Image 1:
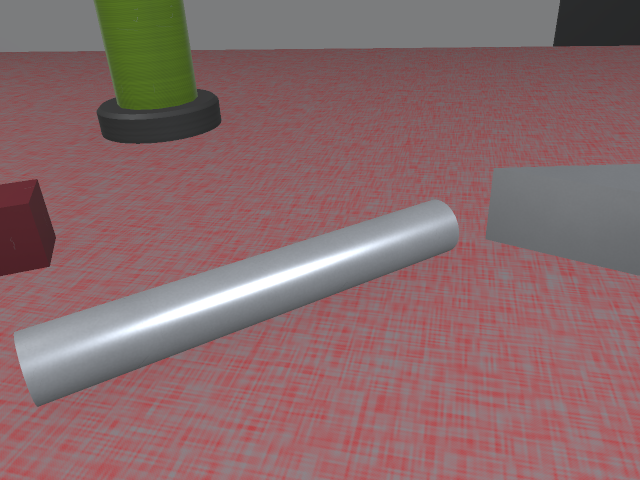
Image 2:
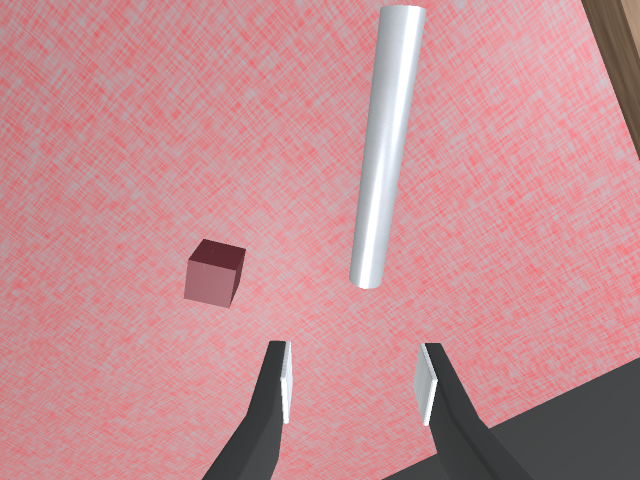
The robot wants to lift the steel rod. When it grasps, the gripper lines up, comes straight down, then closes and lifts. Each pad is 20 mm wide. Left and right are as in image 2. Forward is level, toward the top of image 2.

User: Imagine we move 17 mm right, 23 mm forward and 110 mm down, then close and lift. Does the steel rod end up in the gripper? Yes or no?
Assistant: Yes

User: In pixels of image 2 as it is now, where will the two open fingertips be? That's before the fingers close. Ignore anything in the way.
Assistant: (335, 196) and (406, 196)

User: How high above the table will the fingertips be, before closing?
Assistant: 8 mm
